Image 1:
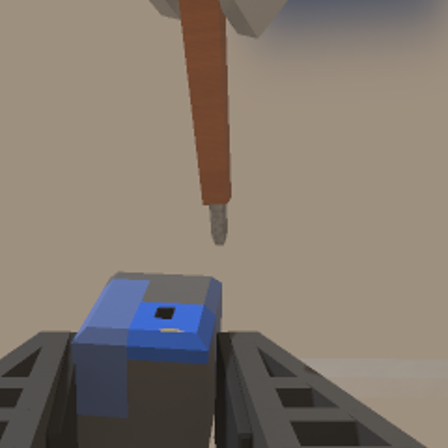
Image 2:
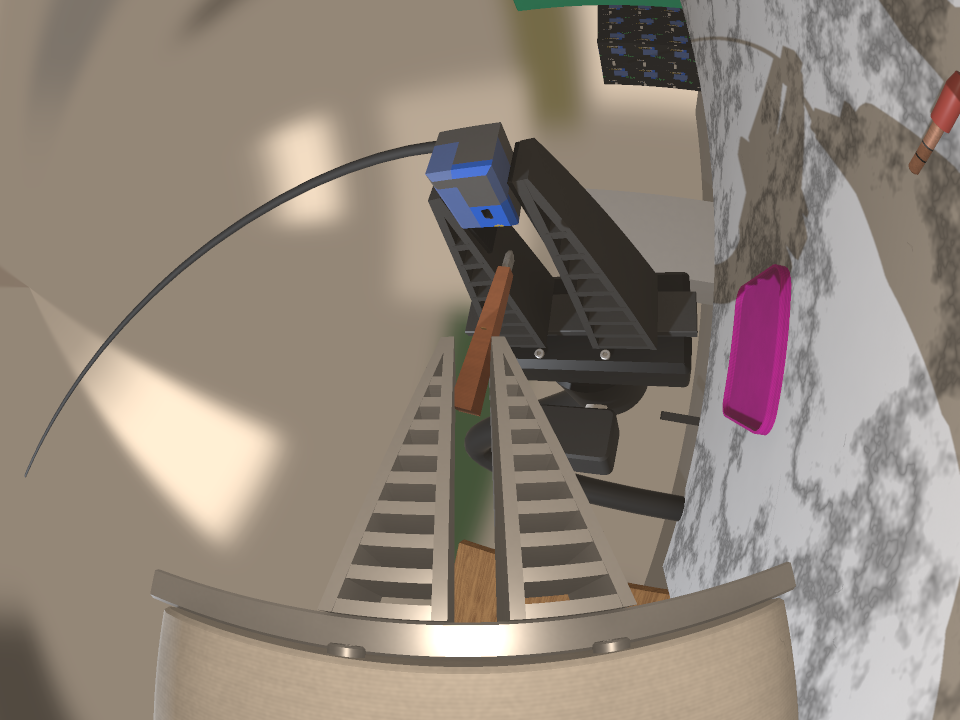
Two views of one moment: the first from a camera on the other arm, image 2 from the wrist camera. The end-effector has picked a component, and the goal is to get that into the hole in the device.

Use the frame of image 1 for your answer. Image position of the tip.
(220,243)
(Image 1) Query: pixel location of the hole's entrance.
(164,312)
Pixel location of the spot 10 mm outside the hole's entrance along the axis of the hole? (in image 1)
(164,245)
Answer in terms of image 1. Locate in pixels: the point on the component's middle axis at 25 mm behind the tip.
(206,50)
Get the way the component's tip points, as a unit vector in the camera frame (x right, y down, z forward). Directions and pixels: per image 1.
[0.09, 0.96, 0.27]
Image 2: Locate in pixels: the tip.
(511,252)
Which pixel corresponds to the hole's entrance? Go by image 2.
(487,214)
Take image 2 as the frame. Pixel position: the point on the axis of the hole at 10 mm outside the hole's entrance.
(481,243)
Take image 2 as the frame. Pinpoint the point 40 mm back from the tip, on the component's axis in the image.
(469,395)
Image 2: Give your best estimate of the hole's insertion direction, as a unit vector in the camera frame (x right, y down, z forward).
[0.17, -0.96, 0.23]
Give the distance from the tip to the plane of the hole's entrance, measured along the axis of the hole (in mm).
12 mm
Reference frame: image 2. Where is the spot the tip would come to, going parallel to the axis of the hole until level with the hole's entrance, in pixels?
(516,218)
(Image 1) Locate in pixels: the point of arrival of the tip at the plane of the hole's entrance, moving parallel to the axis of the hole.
(218,323)
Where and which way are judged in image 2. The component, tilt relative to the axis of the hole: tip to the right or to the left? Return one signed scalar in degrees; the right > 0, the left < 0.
6
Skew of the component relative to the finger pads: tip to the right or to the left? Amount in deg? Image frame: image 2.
right, 17 deg
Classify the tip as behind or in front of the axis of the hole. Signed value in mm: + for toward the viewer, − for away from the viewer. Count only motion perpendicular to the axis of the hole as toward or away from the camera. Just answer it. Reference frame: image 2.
0
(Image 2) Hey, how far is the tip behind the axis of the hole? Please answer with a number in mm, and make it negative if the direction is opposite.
0
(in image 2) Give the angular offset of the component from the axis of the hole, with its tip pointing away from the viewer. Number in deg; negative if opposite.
0
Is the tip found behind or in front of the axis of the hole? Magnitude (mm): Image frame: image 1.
in front, 4 mm
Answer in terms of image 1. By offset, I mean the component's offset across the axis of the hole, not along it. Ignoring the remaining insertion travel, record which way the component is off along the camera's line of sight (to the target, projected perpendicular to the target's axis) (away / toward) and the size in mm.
Toward, 4 mm
